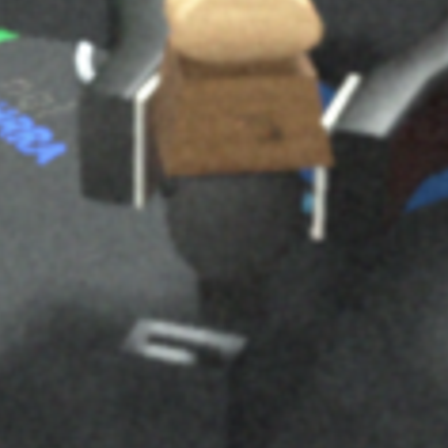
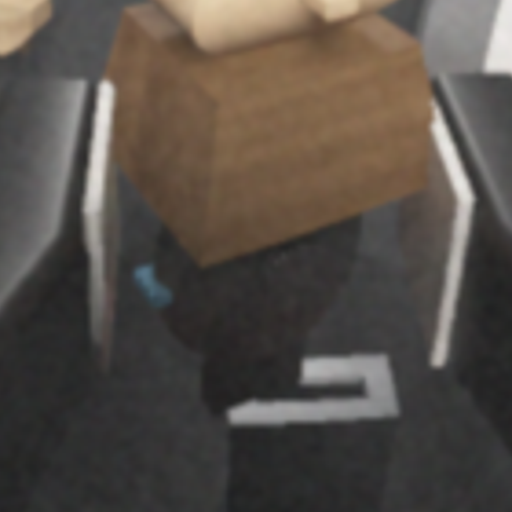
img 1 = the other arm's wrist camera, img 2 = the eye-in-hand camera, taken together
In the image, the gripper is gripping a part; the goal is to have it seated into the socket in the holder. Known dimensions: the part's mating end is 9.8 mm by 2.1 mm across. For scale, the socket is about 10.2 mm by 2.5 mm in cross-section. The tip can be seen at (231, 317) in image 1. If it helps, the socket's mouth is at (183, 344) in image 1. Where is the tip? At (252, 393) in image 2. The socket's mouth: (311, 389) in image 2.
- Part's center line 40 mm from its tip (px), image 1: (239, 62)
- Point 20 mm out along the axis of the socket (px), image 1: (184, 224)
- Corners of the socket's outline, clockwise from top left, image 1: (153, 333), (218, 346), (213, 355), (147, 342)
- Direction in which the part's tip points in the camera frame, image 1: [0.00, 0.86, 0.51]
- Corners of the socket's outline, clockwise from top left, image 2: (259, 382), (359, 377), (363, 395), (260, 399)
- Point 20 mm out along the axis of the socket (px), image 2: (324, 242)
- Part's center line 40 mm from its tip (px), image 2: (268, 40)
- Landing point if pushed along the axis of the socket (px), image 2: (251, 417)
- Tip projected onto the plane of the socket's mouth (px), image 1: (230, 338)
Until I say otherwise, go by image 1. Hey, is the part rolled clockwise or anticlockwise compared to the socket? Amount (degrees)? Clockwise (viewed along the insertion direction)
Anticlockwise, 26.5 deg
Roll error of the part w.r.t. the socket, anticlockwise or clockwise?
Anticlockwise
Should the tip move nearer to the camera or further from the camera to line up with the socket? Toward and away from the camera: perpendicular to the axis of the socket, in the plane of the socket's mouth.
Nearer
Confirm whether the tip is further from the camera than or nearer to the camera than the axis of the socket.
Further
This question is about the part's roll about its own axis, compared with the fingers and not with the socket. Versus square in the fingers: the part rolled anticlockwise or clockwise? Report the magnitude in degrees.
Anticlockwise, 26.5 deg
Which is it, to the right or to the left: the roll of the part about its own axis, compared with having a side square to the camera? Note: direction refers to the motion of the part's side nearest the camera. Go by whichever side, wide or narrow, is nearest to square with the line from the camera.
Right
